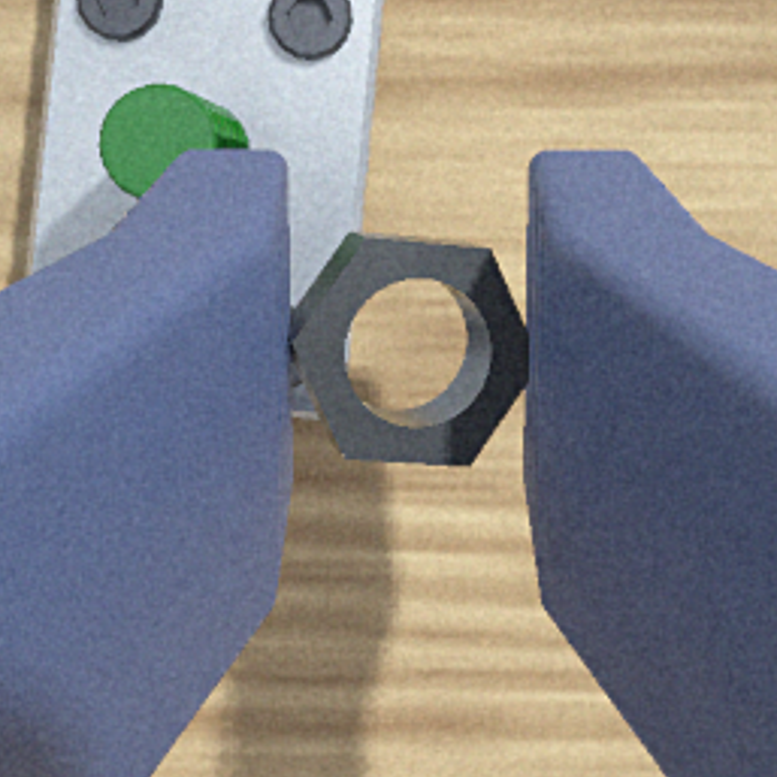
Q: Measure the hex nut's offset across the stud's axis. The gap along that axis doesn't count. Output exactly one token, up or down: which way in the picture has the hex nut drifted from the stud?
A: down
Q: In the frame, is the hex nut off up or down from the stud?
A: down
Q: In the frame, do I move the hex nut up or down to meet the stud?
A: up
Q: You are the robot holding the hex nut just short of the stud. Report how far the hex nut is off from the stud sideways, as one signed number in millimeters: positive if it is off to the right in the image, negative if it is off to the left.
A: +15.8 mm
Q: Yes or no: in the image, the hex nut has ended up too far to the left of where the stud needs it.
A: No
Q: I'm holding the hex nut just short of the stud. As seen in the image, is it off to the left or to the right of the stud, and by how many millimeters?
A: To the right, 15.8 mm
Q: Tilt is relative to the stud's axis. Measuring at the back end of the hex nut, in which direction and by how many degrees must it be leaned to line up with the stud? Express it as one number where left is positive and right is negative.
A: +10.4°
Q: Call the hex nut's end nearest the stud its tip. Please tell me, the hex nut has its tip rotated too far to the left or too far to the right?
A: Too far to the left.
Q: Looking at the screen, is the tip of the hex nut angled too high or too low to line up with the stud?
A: Too high
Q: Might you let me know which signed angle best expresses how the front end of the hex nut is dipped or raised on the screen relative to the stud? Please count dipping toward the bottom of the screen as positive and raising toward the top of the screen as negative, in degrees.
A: -2.5°
